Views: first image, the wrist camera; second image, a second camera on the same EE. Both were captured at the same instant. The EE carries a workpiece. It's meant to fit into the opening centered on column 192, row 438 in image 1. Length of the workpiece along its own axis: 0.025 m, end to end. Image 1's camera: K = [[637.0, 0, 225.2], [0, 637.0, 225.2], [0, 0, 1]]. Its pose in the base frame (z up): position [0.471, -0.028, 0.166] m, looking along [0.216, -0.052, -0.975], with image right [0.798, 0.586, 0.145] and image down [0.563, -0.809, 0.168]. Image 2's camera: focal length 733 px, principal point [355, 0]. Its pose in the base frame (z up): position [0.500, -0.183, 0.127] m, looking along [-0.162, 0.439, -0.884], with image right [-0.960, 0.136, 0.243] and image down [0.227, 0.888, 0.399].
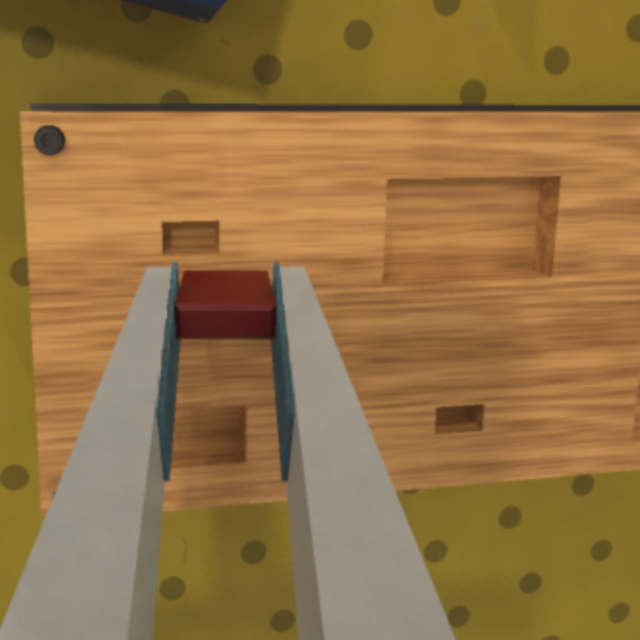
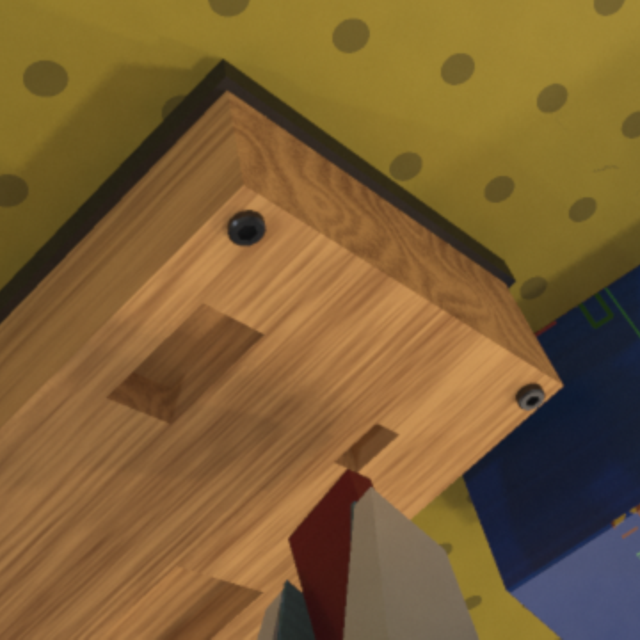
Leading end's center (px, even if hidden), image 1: [225, 284]
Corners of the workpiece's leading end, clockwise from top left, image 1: [188, 273], [262, 273], [262, 294], [189, 294]
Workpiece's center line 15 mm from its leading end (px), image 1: [225, 306]
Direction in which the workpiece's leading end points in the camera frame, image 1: [0.00, -0.17, 0.99]
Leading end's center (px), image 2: [327, 503]
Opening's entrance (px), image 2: [186, 365]
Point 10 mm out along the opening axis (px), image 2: [188, 419]
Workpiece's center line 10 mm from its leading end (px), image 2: [346, 557]
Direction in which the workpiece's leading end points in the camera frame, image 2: [-0.34, -0.29, 0.89]
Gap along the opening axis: 9 mm
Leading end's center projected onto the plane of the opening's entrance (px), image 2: [317, 455]
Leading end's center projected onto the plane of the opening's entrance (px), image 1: [219, 273]

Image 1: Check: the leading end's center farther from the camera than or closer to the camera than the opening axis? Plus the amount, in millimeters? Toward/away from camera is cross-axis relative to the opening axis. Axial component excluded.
34 mm closer

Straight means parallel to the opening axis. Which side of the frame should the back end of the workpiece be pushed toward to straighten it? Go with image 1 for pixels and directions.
Right

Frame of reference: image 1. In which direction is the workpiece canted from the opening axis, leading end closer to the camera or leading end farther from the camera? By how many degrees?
2.5° farther

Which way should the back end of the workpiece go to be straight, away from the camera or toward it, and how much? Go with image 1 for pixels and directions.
Away from the camera, 2.5 degrees.

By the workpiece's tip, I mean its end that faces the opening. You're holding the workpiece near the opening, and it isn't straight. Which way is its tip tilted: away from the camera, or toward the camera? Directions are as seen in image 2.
away

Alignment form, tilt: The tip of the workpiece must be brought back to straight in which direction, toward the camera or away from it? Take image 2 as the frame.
The tip must be brought back 5.5° toward the camera.

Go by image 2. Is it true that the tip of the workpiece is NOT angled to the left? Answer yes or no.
no
